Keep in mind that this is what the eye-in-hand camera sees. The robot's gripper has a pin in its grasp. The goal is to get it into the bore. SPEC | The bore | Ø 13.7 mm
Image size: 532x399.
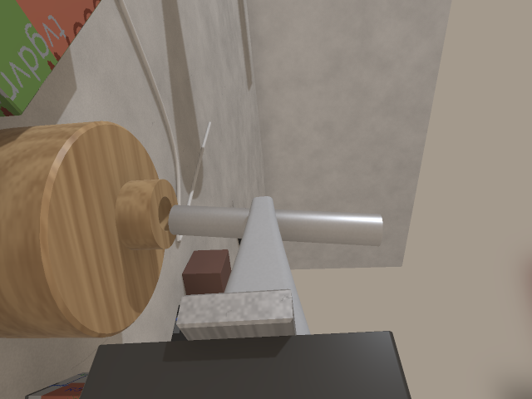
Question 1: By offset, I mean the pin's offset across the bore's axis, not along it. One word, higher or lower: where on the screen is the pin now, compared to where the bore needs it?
lower
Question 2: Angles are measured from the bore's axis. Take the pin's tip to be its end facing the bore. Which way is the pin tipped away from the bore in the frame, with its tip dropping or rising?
rising
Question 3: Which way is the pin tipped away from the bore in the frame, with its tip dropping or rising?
rising
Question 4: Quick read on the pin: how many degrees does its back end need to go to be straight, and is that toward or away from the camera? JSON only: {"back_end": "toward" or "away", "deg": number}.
{"back_end": "away", "deg": 2}
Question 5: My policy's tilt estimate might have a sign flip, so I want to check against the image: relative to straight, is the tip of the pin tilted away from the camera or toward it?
The tip is tilted away from the camera.
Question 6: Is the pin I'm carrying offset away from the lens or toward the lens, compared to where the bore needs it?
It's offset away from the lens.
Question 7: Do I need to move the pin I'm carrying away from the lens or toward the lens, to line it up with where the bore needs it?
I need to move it toward the lens.
